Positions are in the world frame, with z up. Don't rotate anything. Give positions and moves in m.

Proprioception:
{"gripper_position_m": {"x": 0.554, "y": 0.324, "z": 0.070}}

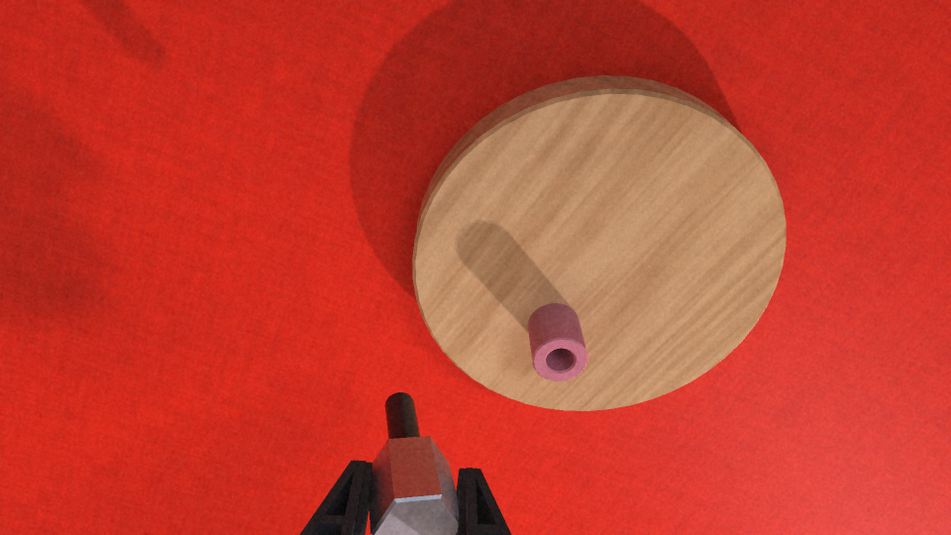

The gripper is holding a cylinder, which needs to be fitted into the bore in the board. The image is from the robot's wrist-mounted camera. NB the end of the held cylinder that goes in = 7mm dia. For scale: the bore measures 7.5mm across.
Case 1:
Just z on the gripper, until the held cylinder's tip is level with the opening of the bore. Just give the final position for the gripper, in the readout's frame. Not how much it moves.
{"x": 0.554, "y": 0.324, "z": 0.056}
